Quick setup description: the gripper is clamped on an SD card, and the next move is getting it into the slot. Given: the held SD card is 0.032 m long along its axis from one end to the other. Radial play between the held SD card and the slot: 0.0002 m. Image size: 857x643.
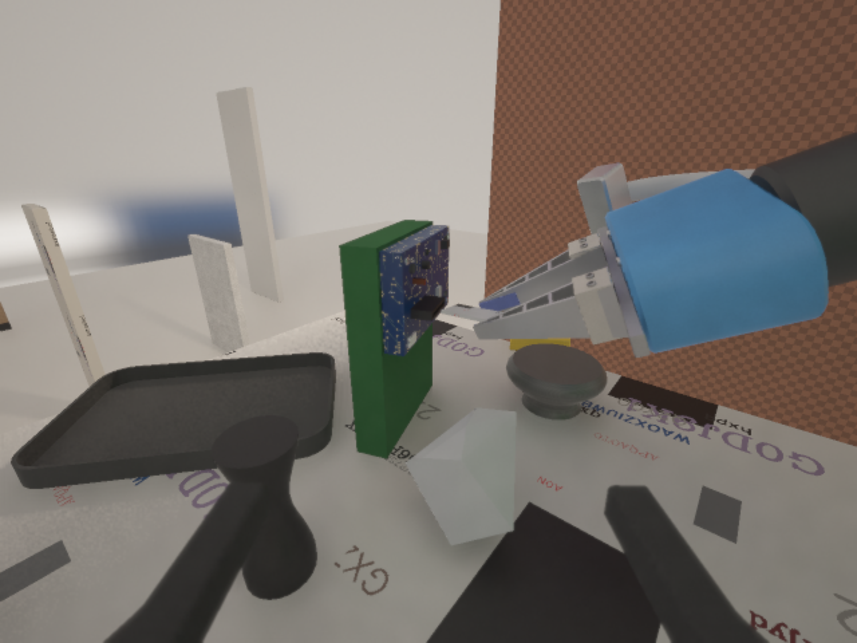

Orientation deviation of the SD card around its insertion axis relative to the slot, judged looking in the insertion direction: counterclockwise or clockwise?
clockwise
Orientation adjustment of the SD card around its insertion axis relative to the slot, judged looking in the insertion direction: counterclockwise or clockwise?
counterclockwise
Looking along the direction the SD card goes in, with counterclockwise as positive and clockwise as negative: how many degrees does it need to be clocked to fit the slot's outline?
8°
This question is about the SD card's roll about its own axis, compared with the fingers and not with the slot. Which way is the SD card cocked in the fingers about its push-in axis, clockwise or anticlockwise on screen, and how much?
clockwise, 20°
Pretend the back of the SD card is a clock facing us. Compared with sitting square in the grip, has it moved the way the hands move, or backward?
It has moved the way the hands move, 20°.
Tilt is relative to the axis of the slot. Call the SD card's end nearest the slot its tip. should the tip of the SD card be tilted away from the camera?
no
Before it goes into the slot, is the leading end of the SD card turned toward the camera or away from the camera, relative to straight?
away
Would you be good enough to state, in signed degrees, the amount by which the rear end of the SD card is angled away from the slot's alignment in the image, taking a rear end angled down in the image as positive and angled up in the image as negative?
+5°
